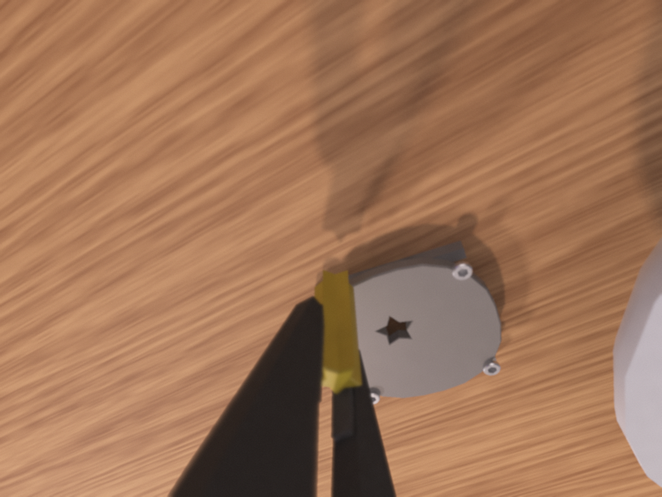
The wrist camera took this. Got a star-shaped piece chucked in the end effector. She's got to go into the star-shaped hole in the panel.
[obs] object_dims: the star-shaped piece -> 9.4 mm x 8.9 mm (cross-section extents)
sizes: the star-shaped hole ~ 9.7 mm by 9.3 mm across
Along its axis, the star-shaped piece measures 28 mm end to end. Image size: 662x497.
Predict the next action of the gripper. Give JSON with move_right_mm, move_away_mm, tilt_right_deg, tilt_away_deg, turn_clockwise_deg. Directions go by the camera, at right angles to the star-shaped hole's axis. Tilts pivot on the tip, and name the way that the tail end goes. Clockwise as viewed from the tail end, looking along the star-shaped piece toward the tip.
{"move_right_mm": 14.3, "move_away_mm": 18.5, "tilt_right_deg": -2, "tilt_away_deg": -6, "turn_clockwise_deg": 12}
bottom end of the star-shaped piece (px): (334, 281)
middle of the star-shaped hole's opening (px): (395, 330)
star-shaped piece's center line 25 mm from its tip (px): (337, 368)
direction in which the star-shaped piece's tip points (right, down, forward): [-0.02, -0.62, 0.78]
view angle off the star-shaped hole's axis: 43.0°
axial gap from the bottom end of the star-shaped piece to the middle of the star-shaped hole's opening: 2 mm
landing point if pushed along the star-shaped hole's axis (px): (334, 276)
